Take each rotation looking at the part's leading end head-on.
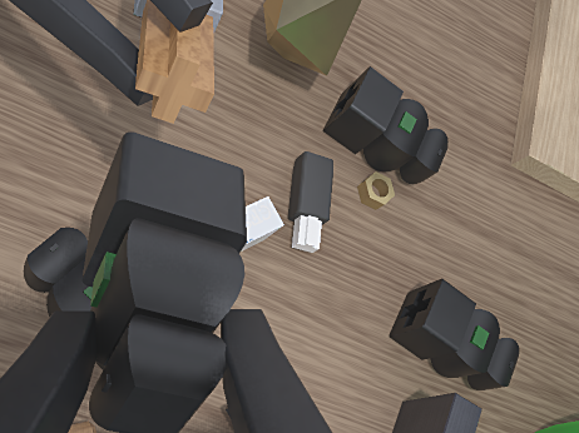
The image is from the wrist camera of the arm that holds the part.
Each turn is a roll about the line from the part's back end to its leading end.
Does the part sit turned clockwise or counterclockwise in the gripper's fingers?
counterclockwise
